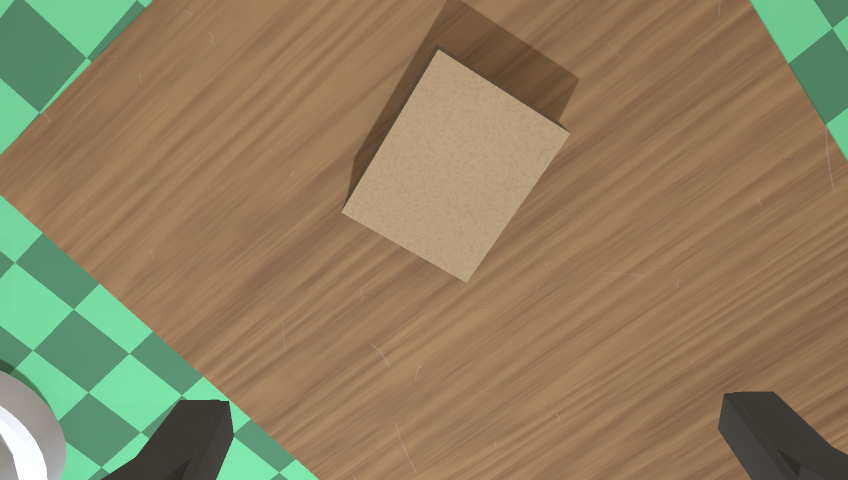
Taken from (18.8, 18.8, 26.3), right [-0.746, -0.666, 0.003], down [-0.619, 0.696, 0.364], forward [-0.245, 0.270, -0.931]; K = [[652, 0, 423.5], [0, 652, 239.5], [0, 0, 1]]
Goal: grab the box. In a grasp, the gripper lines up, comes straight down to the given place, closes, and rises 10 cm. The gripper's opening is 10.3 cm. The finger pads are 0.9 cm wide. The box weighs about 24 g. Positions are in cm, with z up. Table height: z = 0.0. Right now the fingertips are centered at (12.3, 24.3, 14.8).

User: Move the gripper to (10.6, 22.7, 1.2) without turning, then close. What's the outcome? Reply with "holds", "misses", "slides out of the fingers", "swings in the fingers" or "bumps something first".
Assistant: bumps something first

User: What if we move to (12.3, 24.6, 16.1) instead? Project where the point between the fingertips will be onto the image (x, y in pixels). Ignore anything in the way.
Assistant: (469, 465)

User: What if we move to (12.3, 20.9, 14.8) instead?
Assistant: (595, 305)
